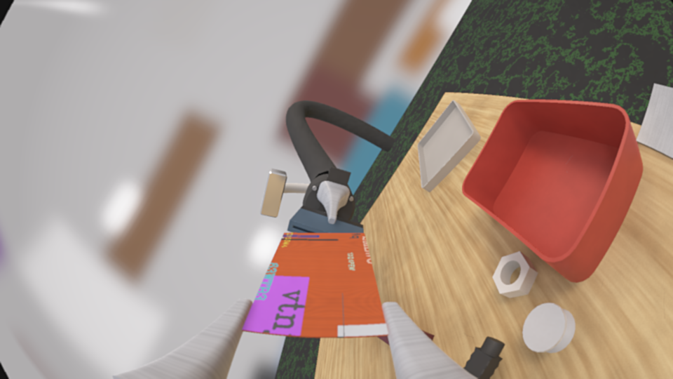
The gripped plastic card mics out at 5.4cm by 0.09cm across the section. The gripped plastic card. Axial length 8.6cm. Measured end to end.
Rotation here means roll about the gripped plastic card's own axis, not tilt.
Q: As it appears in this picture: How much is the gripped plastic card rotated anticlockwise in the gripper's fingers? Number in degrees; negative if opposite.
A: 0
